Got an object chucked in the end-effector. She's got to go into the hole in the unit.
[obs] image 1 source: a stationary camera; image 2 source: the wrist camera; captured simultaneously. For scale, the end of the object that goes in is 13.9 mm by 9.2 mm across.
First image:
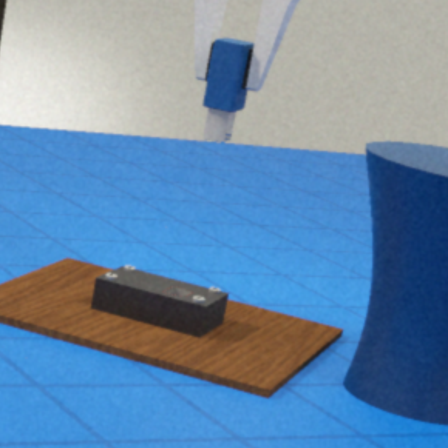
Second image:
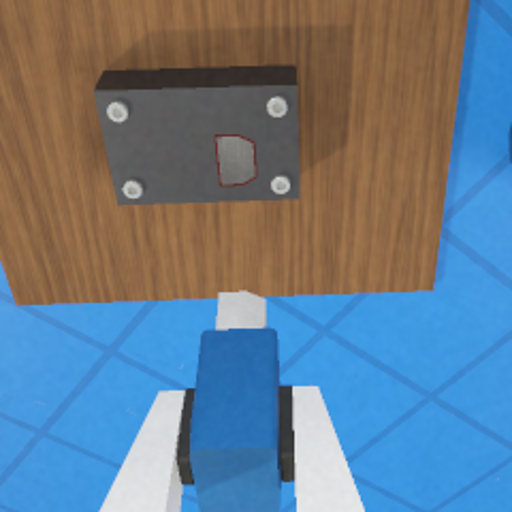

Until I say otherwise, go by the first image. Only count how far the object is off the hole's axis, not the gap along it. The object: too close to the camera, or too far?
Too close

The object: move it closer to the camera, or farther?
Farther

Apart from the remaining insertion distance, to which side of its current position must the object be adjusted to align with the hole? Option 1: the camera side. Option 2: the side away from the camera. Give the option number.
2

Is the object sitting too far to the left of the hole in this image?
No
